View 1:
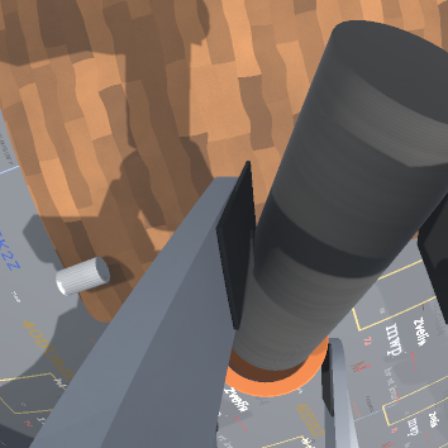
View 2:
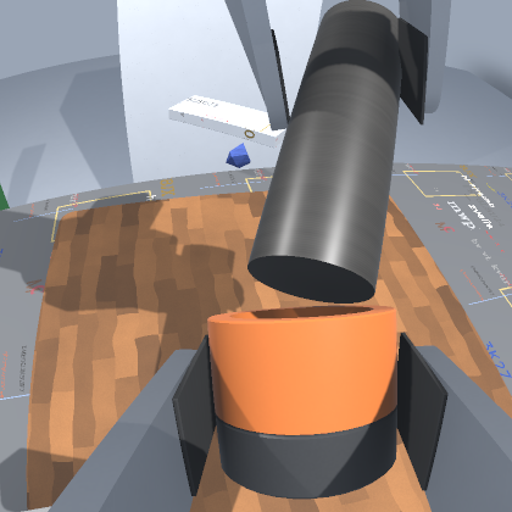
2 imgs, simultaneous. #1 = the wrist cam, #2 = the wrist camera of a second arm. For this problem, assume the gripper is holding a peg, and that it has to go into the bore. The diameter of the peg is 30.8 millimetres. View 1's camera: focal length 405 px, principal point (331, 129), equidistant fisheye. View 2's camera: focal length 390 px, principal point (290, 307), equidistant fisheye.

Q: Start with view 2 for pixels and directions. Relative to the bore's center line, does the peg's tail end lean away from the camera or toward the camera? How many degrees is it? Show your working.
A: If it were straight, the peg would be seen about 90° from end-on
It's seen about 108° from end-on
Its tail end leans 108 - 90 = 18° away from the camera, so its leading end points toward the camera
Answer: away, 18 degrees
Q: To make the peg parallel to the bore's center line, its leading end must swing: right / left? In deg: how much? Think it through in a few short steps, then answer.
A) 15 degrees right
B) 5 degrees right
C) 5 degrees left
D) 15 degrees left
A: Leading end at (310, 282)
50 mm back along its center line: (343, 123)
If it were straight, that would be at (298, 90)
The difference has a component of 46.1 px right
At about 3.65 px/mm, that's 46.1 / 3.65 = 12.6 mm
Its tail end leans asin(12.6 / 50) = 15° that way, so its leading end points left
Answer: A
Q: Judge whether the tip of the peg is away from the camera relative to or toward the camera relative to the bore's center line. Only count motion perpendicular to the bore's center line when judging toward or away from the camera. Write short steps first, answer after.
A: Leading end at (310, 282), bore at (301, 311)
Gap along the axis ≈ 6.7 mm
Pushed straight in, it lands at (312, 310)
Its miss has a component of 0.6 px away from the camera
Scale that way ≈ 0.28 px/mm
Offset = 0.6 / 0.28 = 2.1 mm
Answer: away
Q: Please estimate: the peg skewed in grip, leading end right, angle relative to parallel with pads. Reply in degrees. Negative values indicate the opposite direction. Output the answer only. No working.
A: -20
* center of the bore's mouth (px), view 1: (264, 335)
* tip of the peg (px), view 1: (271, 326)
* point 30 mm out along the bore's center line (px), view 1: (259, 325)
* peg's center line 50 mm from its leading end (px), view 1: (322, 241)
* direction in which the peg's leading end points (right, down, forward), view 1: [-0.35, 0.75, 0.56]
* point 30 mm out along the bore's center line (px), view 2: (294, 184)
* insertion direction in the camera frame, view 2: [0.05, 1.00, 0.05]
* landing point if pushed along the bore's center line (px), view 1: (271, 328)
